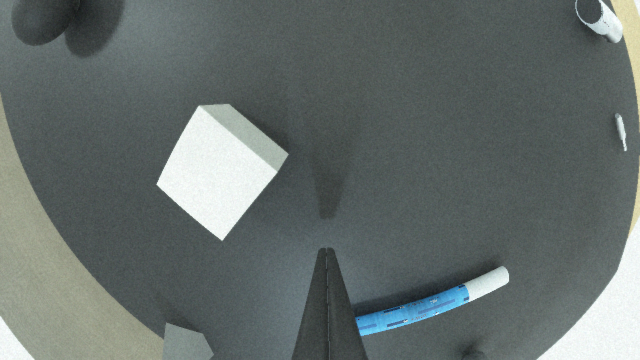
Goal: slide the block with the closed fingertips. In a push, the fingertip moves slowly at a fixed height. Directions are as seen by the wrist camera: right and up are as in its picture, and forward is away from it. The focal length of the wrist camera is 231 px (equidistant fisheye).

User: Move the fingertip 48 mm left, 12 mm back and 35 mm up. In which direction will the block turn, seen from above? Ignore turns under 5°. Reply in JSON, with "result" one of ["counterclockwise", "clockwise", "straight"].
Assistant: {"result": "clockwise"}

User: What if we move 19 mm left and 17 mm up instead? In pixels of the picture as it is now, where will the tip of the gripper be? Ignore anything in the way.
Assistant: (290, 218)
